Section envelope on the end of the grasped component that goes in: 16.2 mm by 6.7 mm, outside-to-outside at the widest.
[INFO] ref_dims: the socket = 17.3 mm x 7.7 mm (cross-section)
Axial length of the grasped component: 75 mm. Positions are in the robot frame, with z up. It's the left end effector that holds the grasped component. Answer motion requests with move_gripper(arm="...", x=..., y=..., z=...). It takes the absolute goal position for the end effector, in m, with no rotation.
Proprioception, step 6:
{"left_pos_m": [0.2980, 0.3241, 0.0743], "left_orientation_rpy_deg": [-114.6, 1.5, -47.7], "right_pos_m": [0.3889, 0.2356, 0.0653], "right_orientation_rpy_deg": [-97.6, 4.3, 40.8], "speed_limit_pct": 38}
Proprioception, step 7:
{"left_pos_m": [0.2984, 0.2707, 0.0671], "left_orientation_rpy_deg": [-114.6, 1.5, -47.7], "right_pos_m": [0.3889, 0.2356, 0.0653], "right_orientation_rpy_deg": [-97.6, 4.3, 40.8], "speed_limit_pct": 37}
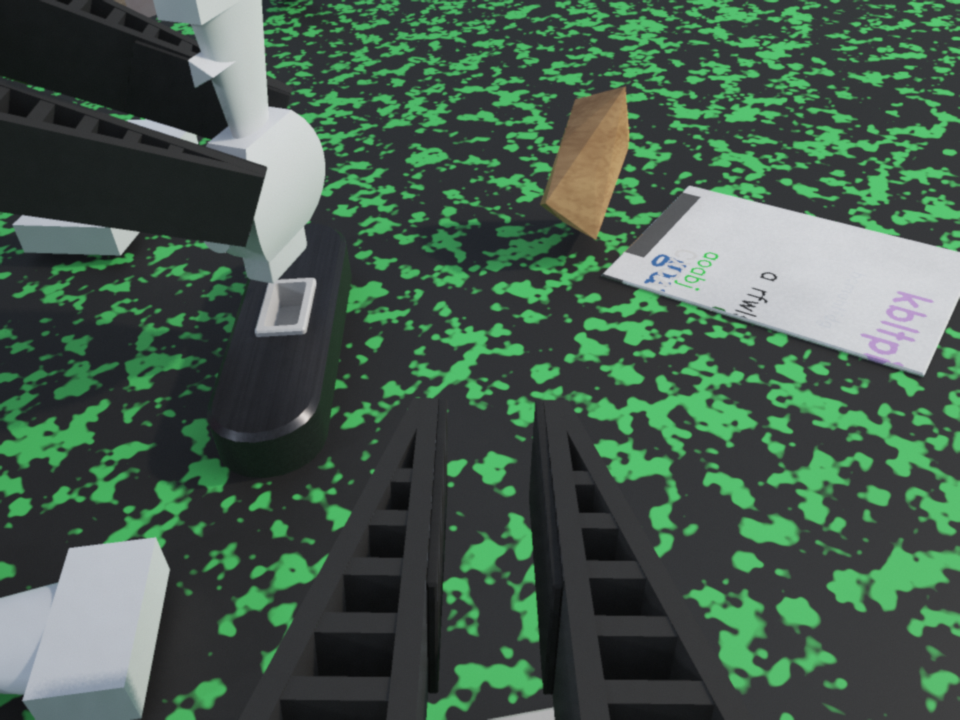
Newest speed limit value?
37%

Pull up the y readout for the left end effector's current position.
0.2707

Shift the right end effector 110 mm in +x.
move_gripper(arm="right", x=0.4989, y=0.2356, z=0.0653)
